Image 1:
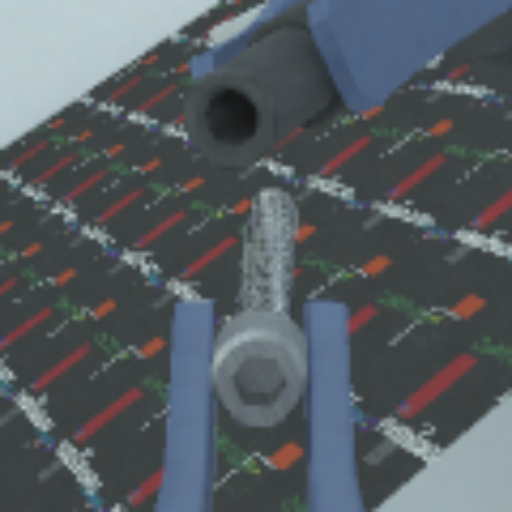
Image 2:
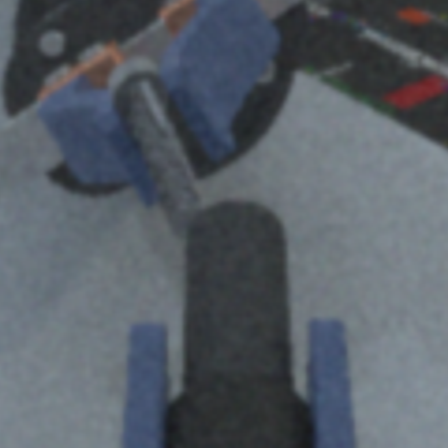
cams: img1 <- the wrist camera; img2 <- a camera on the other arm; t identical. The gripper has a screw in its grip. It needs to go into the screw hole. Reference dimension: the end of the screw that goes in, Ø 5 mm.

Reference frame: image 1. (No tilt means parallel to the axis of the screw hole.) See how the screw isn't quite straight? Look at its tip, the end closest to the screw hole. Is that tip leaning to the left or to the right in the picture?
Left
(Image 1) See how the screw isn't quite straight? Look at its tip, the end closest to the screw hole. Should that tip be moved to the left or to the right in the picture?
Right
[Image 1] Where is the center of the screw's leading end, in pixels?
(272, 212)
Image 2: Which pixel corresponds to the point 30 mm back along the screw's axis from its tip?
(143, 101)
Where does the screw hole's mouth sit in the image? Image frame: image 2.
(236, 235)
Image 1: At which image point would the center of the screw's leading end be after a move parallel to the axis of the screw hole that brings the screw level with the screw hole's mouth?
(306, 179)
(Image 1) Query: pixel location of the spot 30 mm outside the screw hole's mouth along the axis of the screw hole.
(115, 202)
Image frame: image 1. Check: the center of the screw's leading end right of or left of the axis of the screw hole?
right
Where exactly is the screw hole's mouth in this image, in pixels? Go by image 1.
(229, 119)
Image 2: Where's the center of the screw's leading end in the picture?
(190, 223)
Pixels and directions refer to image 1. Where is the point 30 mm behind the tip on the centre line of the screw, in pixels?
(261, 347)
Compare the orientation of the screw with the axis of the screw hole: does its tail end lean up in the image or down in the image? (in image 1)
down
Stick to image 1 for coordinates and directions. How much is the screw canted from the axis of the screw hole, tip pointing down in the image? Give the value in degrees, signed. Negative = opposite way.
-3
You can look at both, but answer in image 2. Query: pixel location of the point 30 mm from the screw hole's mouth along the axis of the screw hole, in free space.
(233, 61)
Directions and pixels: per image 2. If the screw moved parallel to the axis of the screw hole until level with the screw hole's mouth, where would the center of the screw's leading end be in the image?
(188, 298)
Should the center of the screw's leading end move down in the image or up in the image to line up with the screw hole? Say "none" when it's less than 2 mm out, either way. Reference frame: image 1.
up
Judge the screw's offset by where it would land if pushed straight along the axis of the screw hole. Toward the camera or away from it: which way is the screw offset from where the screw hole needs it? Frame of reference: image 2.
Away
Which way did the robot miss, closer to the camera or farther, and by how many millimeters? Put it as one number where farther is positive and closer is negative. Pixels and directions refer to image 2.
+9 mm
